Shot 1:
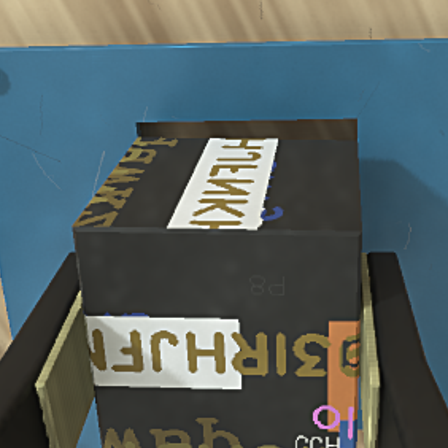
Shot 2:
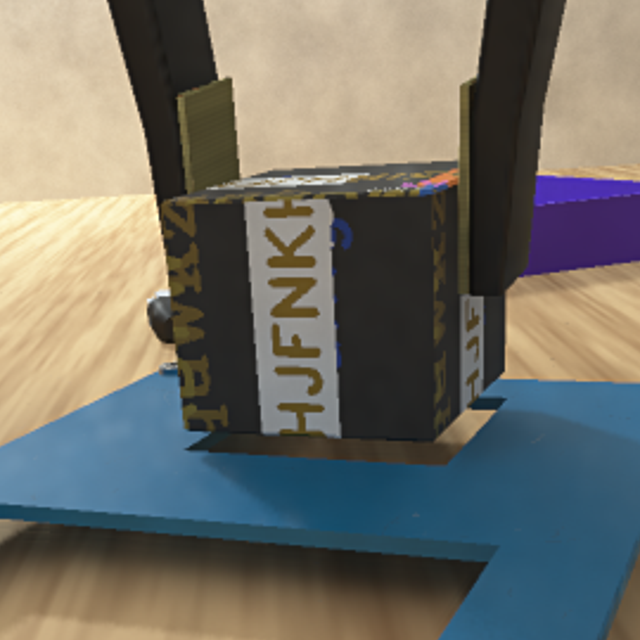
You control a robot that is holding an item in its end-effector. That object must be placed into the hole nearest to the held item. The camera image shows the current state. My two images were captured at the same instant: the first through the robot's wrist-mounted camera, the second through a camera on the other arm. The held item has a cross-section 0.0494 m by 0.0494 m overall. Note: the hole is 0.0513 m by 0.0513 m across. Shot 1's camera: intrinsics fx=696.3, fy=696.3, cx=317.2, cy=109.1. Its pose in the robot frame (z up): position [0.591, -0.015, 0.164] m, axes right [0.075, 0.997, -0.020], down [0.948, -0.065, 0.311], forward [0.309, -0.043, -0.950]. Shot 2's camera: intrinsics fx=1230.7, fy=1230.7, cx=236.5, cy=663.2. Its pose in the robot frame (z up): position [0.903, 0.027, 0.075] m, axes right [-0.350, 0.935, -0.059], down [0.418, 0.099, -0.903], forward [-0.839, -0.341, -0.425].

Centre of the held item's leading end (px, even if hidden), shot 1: [251, 234]
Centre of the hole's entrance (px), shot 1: [252, 220]
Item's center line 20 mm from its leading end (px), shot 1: [239, 283]
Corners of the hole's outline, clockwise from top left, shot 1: [135, 122], [357, 118], [359, 310], [157, 312]
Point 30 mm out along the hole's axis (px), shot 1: [235, 289]
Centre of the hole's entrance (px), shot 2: [352, 423]
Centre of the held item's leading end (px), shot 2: [350, 401]
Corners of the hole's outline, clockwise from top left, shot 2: [182, 450], [281, 389], [508, 397], [445, 466]
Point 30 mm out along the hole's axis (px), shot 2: [349, 267]
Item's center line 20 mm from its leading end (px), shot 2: [346, 298]
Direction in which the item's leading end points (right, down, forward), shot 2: [0.08, 0.89, 0.44]
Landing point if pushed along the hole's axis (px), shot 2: [351, 424]
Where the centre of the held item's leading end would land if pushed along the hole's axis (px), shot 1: [253, 225]
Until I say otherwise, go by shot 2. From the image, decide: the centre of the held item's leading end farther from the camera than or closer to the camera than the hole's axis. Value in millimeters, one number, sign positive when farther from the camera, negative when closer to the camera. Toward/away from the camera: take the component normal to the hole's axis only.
-1
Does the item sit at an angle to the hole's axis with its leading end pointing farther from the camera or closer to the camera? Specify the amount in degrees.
1° farther
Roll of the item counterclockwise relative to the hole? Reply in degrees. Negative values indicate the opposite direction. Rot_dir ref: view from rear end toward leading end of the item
-1
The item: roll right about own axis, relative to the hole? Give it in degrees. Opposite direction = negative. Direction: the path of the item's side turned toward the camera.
-1
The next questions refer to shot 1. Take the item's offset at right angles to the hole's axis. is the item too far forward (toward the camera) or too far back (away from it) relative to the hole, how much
too far back, 1 mm
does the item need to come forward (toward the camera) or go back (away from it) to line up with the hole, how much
forward, 1 mm
